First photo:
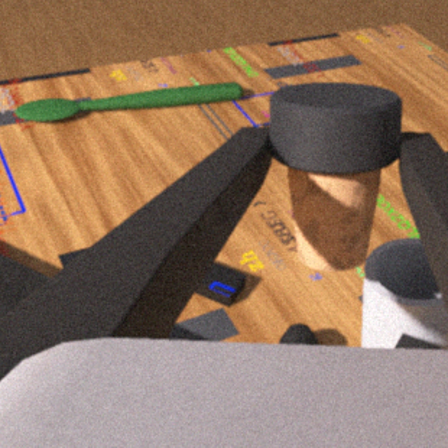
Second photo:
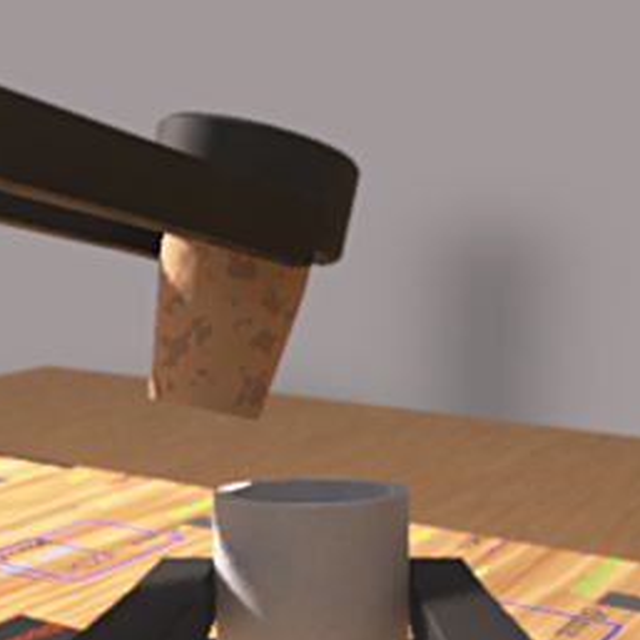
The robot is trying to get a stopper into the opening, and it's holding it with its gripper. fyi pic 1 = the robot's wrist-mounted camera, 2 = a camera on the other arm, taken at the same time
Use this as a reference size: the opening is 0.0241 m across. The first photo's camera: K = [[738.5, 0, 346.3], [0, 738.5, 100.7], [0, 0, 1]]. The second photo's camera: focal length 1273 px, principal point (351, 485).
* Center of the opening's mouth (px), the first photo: (416, 270)
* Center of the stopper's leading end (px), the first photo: (332, 256)
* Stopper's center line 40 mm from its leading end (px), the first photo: (336, 107)
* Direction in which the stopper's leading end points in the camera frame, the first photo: [-0.03, 0.98, 0.22]
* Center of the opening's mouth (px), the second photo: (311, 491)
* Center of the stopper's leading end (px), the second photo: (204, 409)
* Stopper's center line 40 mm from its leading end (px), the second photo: (256, 164)
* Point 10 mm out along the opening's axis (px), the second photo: (310, 424)
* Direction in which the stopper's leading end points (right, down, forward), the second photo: [-0.21, 0.98, 0.04]
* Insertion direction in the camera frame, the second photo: [0.01, 0.99, 0.14]
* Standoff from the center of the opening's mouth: 11.0 mm
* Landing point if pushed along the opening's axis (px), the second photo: (206, 476)
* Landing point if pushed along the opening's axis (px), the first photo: (332, 289)
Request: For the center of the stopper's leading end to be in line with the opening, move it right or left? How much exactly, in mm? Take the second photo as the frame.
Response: Right, 16.2 mm
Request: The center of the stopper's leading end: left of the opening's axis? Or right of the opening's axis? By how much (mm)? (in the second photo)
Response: Left, 16.2 mm
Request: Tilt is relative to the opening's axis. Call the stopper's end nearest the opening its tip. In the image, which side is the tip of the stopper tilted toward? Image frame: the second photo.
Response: Left
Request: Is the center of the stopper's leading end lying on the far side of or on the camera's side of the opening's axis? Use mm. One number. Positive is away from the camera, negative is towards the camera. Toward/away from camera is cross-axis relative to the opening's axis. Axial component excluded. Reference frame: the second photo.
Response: 18.7
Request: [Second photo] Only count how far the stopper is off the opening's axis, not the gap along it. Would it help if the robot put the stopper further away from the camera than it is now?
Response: No
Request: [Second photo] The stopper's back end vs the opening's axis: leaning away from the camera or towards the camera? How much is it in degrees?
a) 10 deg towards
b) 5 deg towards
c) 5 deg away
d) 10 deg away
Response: c
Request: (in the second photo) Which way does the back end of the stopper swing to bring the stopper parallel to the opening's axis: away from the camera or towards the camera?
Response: Towards
